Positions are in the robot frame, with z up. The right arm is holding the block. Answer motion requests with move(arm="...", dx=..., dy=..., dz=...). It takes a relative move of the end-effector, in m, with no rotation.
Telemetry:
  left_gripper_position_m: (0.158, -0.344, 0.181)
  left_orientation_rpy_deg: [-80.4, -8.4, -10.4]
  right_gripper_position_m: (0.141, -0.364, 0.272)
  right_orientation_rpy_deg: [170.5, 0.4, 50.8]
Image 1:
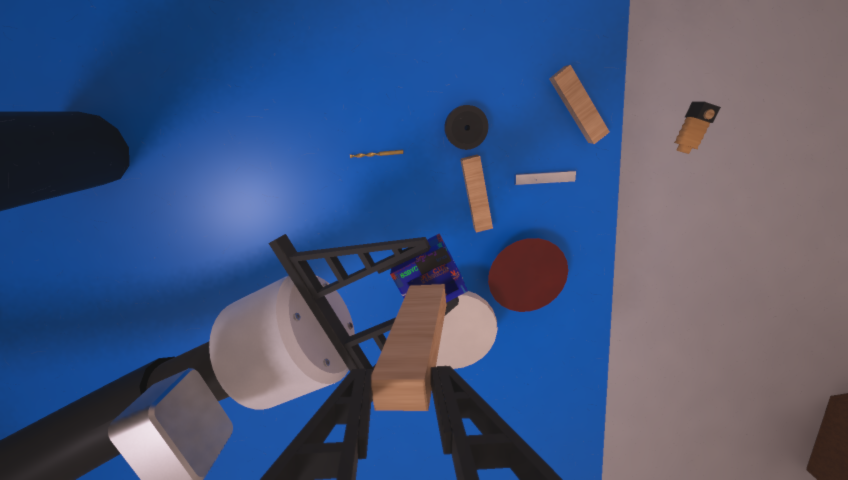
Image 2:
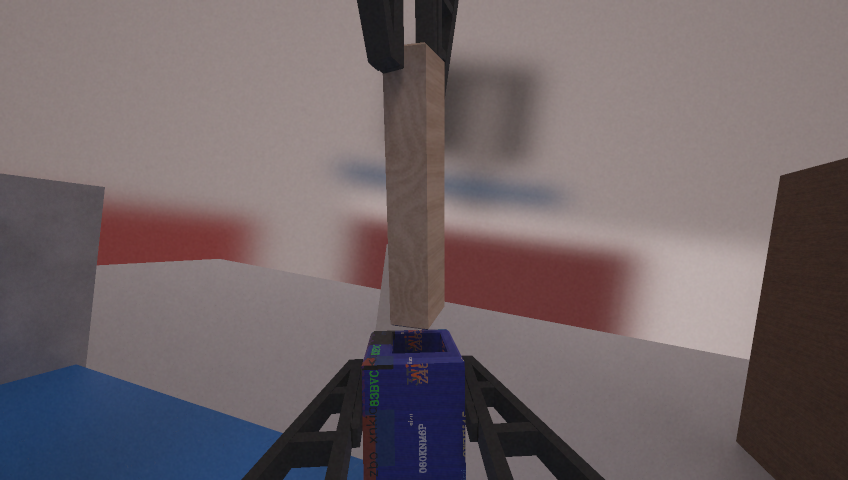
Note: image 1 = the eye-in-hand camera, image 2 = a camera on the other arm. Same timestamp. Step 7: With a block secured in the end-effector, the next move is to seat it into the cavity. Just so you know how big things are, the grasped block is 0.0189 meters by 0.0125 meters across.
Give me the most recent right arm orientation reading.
[170.5, 0.4, 50.8]

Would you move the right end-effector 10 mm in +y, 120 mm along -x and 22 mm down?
move(arm="right", dx=-0.120, dy=0.010, dz=-0.022)
